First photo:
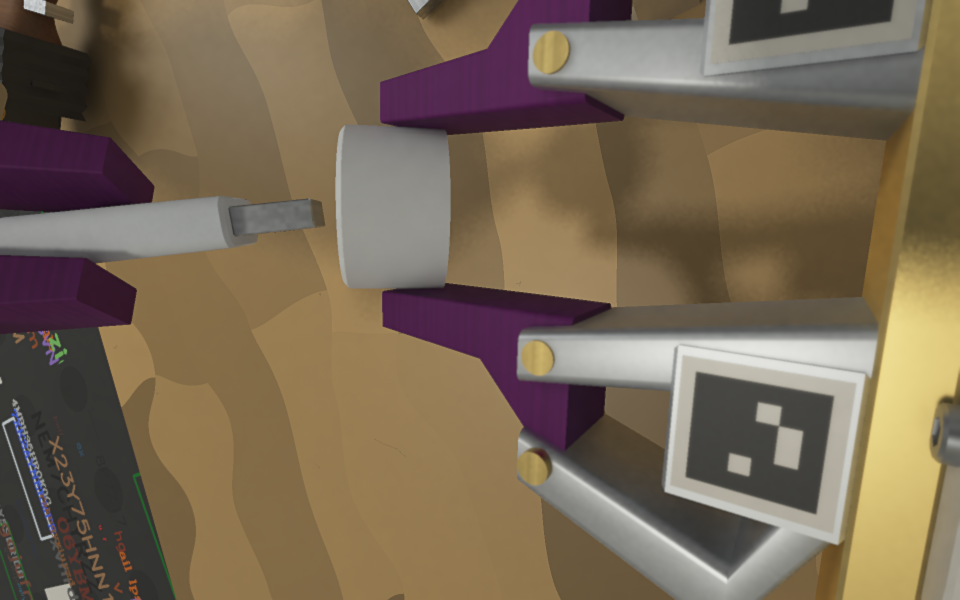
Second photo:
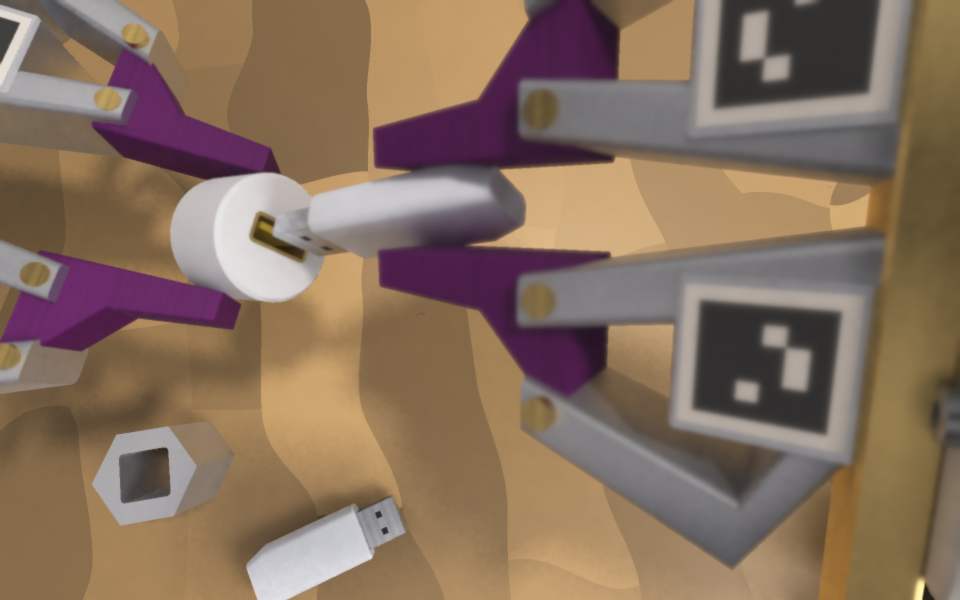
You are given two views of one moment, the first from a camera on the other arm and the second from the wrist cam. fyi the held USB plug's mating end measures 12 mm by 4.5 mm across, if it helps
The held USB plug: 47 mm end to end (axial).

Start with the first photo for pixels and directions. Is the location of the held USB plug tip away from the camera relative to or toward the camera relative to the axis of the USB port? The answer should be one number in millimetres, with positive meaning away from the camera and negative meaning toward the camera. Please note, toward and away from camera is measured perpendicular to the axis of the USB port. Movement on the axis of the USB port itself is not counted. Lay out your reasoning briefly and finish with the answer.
The first photo: tip at [318, 213], USB port at [345, 210]
The second photo: tip at [298, 236], USB port at [281, 238]
Let g be the gap along the axis, d the offset away from the first photo's camera, and s the offset downward in the first photo
s ≈ 0.6 mm
In the first photo it looks 4.2 mm out along the axis: 1.0 g - 0.09 d = 4.2
In the second photo it looks 3.2 mm out along the axis: 0.6 g + 0.74 d + 0.31 s = 3.2
Solving: g = 4.3 mm, d = 0.6 mm
Answer: +0.6

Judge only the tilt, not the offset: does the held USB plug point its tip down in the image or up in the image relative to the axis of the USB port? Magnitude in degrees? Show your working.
Tip at [318, 213]
30 mm back along its center line: [121, 234]
If it were straight, that would be at [117, 209]
The difference has a component of 25.4 px down in the image
At about 6.53 px/mm, that's 25.4 / 6.53 = 3.9 mm
Its rear end leans asin(3.9 / 30) = 7° that way, so its tip points up in the image
Answer: 7° up

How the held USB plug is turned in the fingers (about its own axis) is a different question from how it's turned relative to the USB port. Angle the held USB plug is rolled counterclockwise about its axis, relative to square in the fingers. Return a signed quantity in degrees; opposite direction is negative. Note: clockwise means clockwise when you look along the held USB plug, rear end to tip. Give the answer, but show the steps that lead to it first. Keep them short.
Across its tip, its midline runs from [316, 199] to [320, 227]
Square in the fingers, that would run from [317, 201] to [319, 226]
So it's rolled about 25° clockwise
Answer: -25

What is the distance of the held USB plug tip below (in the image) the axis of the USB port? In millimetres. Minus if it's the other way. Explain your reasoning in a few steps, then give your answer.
Tip at [318, 213], USB port at [345, 210]
Gap along the axis ≈ 4.3 mm
Pushed straight in, it lands at [345, 214]
Its miss has a component of 3.5 px down in the image
Scale that way ≈ 6.14 px/mm
Offset = 3.5 / 6.14 = 0.6 mm
Answer: +0.6
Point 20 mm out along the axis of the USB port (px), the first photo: [214, 207]
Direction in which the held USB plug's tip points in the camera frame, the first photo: [0.98, -0.13, 0.14]
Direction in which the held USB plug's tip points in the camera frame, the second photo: [-0.87, 0.06, 0.50]
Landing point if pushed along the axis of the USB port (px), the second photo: [284, 236]
